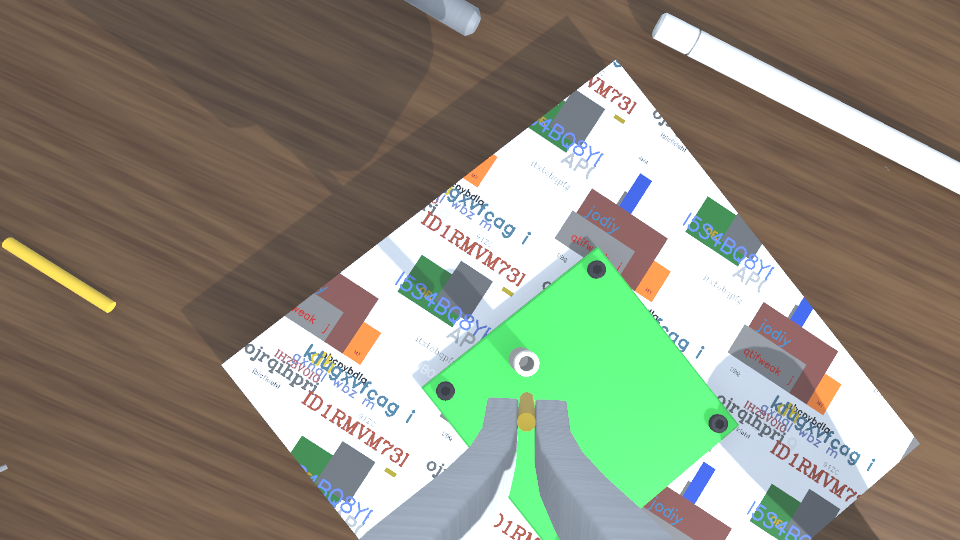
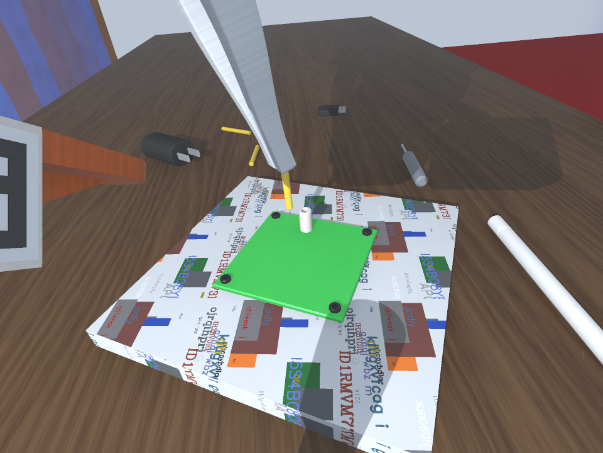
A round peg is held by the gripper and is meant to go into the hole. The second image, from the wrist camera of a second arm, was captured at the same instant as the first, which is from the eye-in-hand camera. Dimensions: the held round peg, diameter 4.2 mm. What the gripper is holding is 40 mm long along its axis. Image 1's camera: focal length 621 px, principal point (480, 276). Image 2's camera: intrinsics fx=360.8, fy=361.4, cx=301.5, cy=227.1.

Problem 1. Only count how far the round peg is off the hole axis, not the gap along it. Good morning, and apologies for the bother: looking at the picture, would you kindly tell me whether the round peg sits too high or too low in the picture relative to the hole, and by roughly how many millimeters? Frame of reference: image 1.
Too low, by 10 mm
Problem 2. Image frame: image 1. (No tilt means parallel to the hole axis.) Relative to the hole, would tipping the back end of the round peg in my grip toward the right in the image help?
Yes
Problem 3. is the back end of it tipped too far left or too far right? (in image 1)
left
